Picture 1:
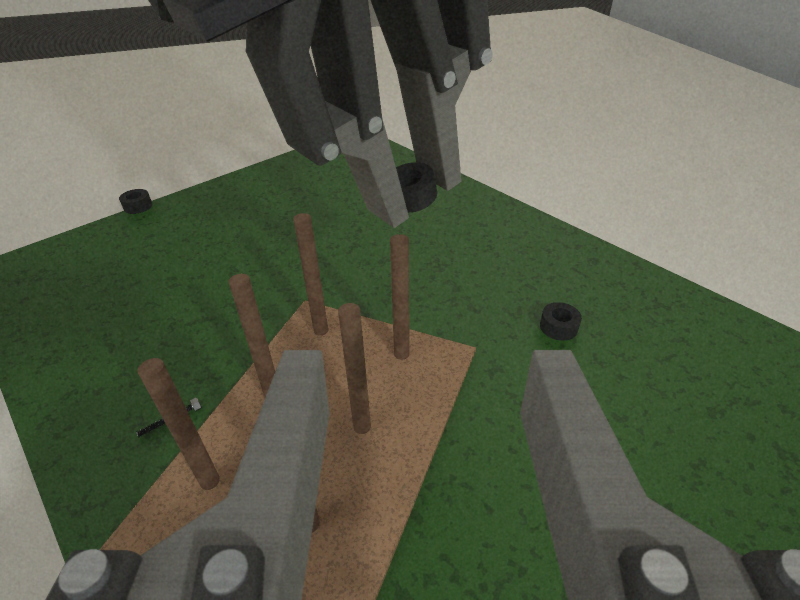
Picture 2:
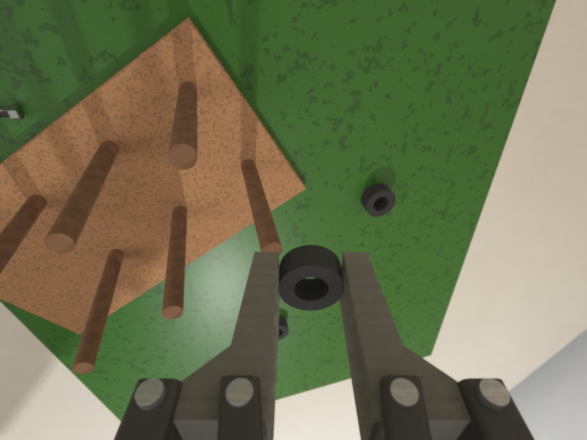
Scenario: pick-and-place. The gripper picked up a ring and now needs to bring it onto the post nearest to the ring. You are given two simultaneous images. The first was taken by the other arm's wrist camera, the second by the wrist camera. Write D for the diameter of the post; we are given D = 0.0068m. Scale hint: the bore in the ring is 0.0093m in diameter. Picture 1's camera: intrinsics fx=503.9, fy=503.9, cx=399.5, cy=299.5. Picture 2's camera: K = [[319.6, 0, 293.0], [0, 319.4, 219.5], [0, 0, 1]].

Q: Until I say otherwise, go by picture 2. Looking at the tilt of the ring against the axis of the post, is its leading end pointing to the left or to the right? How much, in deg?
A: Right, 13.1°
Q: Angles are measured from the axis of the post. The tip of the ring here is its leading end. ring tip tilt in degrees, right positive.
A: 13.1
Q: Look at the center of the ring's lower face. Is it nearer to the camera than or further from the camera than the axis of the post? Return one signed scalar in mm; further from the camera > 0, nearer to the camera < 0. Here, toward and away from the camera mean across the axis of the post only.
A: -1
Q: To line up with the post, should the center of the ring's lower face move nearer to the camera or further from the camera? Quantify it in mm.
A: Further, 1 mm
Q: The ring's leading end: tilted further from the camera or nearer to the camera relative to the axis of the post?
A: Further
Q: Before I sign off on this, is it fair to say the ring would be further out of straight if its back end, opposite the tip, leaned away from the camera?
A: No
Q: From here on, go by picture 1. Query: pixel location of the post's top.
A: (399, 239)
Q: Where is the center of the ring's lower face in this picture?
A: (413, 196)
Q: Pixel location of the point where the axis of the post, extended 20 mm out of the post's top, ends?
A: (398, 190)
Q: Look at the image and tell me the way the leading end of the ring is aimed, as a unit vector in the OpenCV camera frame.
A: [0.21, 0.64, 0.74]
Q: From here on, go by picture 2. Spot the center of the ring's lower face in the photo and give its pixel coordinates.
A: (309, 267)
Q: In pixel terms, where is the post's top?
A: (272, 250)
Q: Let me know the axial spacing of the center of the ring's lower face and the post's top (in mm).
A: 13 mm
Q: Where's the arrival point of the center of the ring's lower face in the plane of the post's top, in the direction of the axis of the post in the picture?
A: (298, 239)
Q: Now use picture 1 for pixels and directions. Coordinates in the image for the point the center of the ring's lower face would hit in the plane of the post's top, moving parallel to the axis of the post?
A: (413, 227)
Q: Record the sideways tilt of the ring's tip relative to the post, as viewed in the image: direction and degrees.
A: Right, 11.3°
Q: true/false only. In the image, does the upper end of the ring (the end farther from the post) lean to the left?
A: true
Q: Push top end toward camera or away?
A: away
